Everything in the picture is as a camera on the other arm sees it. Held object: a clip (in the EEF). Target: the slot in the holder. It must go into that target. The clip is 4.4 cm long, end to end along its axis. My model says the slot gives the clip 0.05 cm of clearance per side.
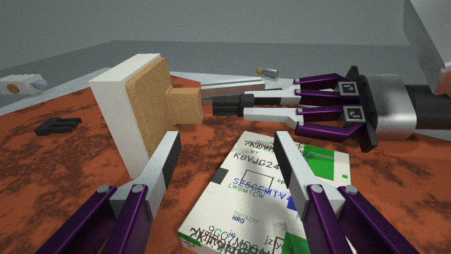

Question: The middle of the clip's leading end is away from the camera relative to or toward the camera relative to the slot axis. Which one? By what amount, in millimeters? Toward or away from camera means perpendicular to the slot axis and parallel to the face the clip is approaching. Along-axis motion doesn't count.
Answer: Unclear from this view: probably between 12.0 mm toward and 10.0 mm away. I'd look again from closer, or from another side.

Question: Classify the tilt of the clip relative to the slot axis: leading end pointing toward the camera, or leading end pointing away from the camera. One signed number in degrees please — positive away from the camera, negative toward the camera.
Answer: -8

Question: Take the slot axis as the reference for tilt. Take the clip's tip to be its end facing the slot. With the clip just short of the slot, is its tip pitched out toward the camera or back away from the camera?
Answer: Out toward the camera

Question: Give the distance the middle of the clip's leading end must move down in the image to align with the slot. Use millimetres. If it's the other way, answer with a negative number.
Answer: -0.4

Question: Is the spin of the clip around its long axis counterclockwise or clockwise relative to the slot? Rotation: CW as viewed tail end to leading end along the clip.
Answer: counterclockwise

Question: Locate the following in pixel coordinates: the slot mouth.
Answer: (200, 106)

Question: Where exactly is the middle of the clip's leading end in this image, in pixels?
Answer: (212, 106)

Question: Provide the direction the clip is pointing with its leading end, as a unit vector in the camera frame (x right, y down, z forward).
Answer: [-1.00, 0.02, -0.07]

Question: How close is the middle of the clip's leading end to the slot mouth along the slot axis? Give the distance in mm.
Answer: 12.9 mm

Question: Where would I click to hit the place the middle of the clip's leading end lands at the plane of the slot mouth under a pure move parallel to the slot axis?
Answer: (200, 106)
